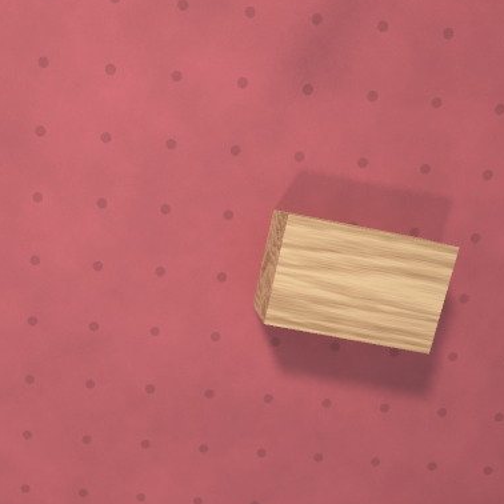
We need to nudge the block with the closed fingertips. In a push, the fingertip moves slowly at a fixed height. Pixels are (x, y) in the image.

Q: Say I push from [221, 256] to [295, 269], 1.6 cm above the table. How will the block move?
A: It slides along with almost no turn.
